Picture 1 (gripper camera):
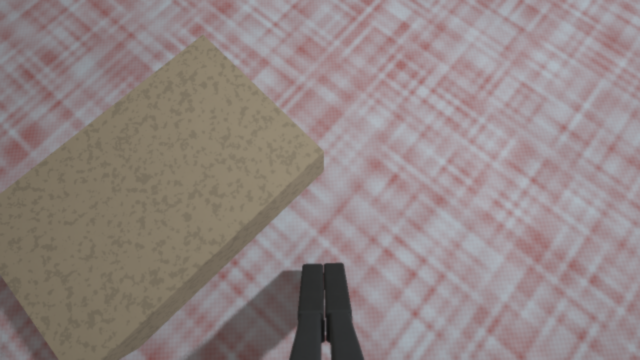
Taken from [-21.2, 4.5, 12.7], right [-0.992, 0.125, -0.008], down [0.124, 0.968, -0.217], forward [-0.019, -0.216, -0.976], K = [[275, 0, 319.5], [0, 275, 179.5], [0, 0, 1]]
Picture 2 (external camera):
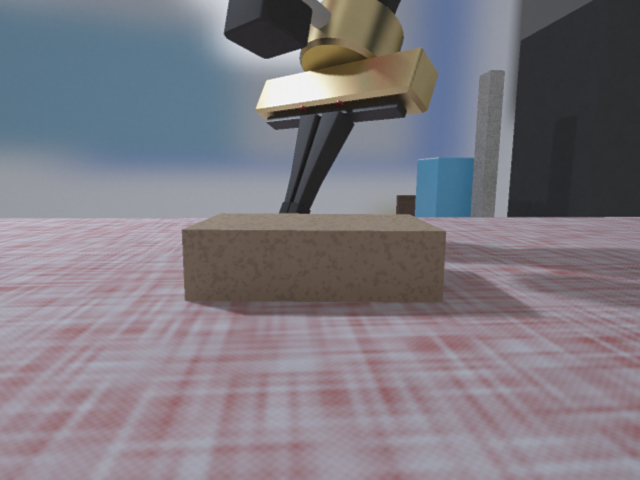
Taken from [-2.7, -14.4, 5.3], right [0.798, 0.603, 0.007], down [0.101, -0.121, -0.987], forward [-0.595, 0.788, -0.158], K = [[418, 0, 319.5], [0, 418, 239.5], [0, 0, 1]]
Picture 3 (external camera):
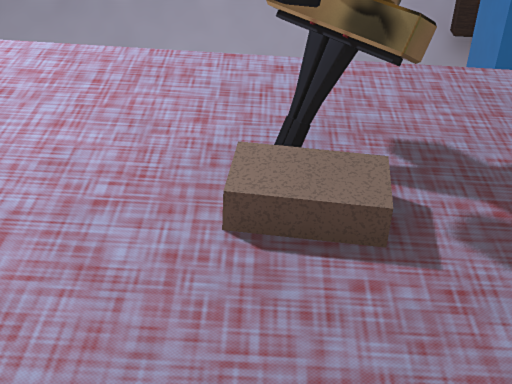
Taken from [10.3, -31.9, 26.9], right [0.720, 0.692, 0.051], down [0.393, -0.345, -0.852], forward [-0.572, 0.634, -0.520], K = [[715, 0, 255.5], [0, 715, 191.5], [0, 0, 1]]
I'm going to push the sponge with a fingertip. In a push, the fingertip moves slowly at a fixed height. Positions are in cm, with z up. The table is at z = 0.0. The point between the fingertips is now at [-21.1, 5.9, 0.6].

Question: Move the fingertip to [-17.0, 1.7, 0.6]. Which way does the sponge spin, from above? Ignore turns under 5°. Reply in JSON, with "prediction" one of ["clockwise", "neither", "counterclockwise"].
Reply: {"prediction": "counterclockwise"}

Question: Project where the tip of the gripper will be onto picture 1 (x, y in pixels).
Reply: [221, 188]

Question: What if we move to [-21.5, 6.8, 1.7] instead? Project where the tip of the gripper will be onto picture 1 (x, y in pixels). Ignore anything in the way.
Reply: [338, 303]

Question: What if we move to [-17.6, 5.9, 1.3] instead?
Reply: [234, 289]
